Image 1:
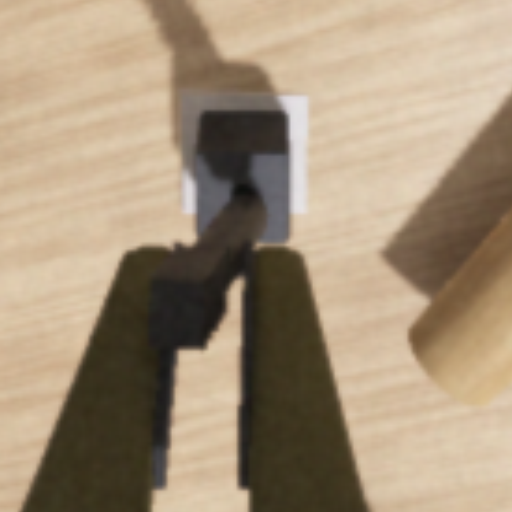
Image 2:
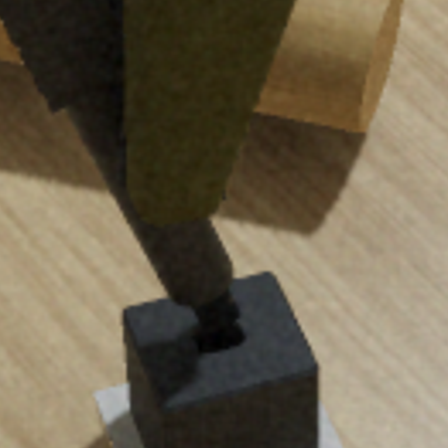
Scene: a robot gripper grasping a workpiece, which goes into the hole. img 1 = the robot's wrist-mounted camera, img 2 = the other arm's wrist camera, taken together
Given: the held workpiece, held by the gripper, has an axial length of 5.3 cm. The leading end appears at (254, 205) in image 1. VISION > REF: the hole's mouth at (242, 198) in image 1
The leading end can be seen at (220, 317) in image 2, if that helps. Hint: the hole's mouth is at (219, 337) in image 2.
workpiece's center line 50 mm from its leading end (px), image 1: (182, 306)
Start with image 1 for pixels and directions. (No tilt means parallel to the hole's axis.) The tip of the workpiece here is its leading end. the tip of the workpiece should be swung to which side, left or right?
left
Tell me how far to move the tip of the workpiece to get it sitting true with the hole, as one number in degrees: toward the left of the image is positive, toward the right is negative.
8°
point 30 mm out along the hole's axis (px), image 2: (207, 85)
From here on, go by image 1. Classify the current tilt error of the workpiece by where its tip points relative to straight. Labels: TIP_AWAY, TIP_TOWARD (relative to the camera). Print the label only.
TIP_AWAY
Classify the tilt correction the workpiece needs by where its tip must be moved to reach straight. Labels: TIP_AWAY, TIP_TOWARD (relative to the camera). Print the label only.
TIP_TOWARD
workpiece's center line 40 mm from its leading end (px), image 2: (83, 59)
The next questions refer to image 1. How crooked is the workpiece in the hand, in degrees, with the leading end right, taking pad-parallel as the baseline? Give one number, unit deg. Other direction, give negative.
8
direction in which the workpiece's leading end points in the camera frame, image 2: [0.21, 0.54, 0.82]
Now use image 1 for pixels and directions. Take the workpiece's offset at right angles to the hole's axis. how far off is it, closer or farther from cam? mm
farther, 0.6 mm
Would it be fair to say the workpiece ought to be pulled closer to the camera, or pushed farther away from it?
pulled
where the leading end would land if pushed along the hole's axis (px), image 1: (254, 203)
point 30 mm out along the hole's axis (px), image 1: (236, 318)
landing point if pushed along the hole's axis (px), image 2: (220, 322)
